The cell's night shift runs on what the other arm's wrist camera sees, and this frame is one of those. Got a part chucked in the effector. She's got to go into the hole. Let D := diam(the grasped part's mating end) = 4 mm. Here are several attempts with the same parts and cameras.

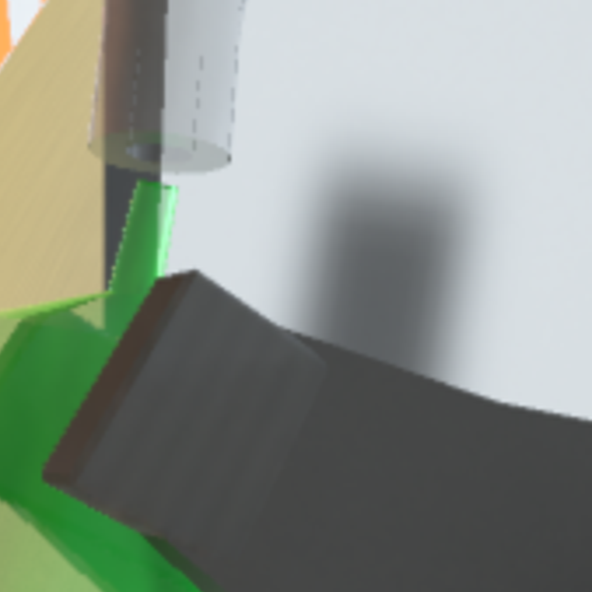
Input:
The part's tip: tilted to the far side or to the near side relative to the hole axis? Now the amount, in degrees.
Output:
near side, 9 degrees

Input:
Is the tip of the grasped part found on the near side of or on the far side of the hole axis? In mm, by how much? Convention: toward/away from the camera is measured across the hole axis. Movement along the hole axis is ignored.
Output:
far side, 3.0 mm

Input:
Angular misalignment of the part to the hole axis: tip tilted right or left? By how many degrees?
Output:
right, 6 degrees

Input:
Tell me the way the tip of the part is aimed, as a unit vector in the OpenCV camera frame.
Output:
[0.15, -0.97, 0.19]

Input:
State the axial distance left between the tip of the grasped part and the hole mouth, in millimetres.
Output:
1.7 mm

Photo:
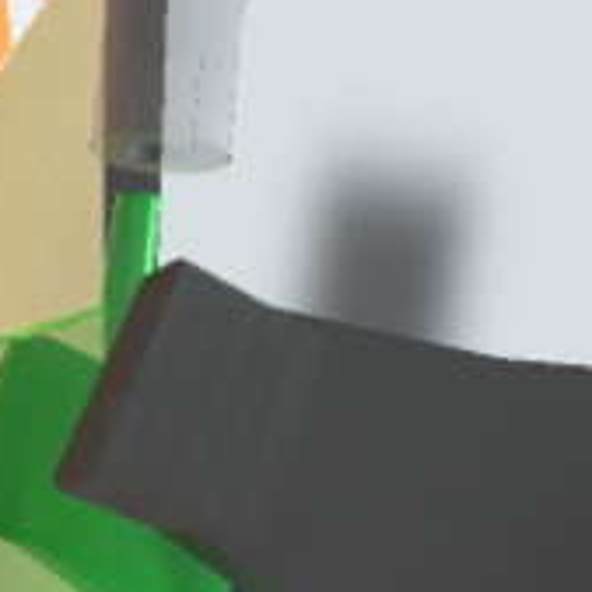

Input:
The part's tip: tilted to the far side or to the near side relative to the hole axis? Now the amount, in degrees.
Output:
near side, 6 degrees

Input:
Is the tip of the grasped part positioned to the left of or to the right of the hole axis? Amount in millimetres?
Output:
left, 1.3 mm

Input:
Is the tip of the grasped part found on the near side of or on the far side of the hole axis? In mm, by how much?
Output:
far side, 2.9 mm

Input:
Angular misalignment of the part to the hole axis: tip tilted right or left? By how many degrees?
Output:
right, 2 degrees

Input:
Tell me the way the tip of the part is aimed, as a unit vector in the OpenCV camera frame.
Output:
[0.06, -0.97, 0.23]

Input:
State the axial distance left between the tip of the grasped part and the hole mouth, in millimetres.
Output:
2.7 mm

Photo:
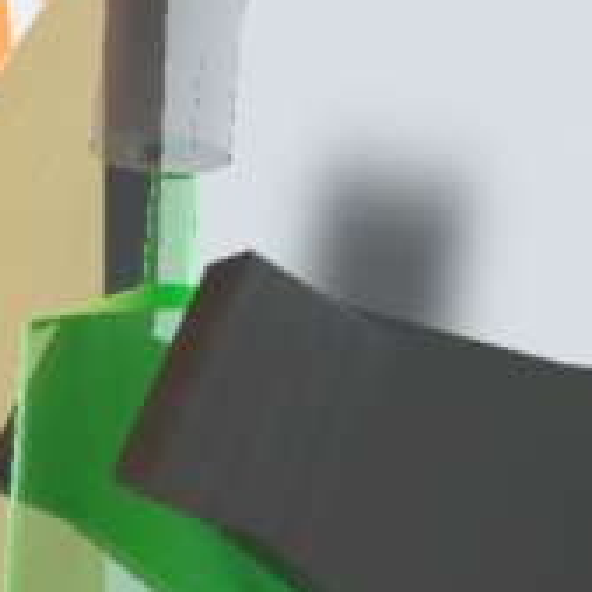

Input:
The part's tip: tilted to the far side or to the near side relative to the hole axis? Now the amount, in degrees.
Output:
near side, 2 degrees

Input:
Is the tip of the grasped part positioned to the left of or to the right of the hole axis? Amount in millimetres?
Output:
right, 1.2 mm

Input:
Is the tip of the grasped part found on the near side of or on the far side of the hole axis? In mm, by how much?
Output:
far side, 0.5 mm

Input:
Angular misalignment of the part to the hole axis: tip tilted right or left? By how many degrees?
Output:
left, 3 degrees

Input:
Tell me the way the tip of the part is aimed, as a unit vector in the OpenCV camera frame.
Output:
[-0.04, -0.96, 0.27]

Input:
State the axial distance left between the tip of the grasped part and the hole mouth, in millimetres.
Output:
1.4 mm
